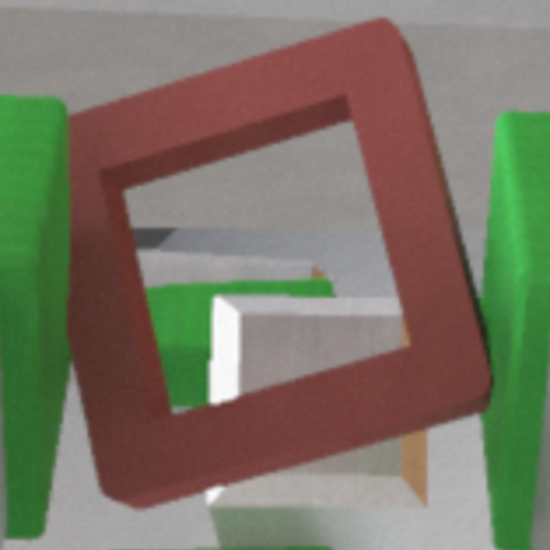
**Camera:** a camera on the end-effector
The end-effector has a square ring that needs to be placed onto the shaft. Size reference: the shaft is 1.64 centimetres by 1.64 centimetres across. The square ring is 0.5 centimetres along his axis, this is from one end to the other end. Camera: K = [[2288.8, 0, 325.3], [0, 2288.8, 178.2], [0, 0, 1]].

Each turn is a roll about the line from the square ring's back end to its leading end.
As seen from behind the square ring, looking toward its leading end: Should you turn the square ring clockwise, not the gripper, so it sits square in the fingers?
Yes
